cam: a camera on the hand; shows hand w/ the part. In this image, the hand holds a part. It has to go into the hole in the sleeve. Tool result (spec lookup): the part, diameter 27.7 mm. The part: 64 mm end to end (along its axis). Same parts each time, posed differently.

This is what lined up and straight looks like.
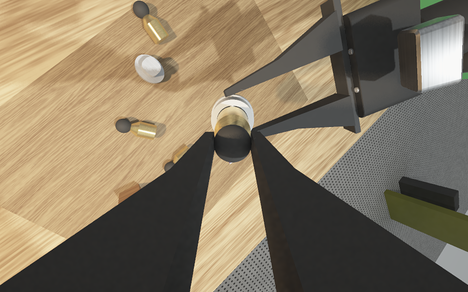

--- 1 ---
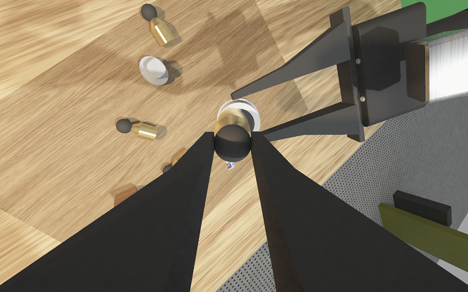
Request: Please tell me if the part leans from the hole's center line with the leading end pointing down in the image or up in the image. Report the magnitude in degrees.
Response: 0°
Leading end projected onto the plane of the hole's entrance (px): (232, 123)

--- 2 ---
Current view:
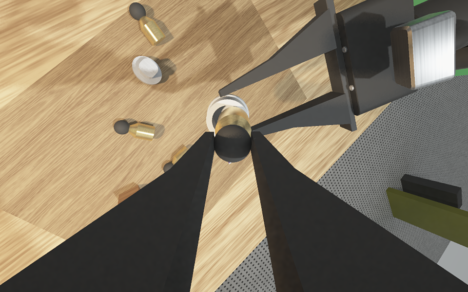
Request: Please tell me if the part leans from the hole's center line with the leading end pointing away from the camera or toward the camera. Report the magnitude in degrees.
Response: 0°
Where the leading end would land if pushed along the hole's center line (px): (233, 121)

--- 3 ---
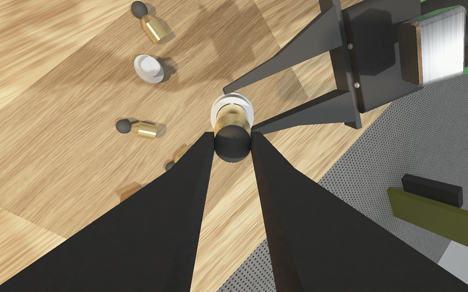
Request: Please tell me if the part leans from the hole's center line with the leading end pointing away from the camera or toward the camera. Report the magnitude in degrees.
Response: Toward, 3°
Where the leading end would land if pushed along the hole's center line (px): (232, 118)

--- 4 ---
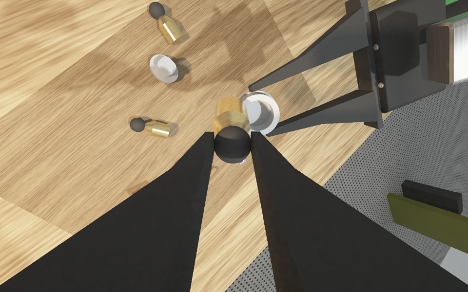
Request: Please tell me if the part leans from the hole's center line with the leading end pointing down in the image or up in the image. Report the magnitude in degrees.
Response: Up, 13°
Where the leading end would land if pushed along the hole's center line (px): (230, 109)

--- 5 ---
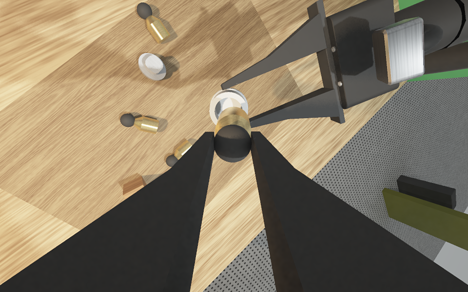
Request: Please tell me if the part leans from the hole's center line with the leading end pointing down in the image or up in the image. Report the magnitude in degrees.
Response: 0°
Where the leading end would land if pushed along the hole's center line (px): (233, 114)

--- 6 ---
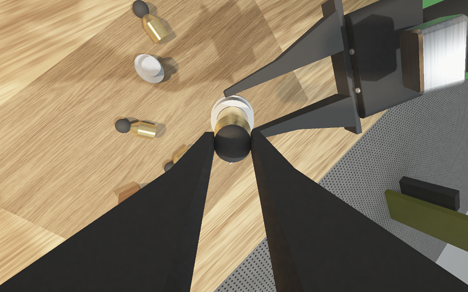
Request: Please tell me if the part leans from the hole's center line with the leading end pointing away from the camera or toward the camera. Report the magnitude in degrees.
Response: 0°
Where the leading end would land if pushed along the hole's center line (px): (232, 121)
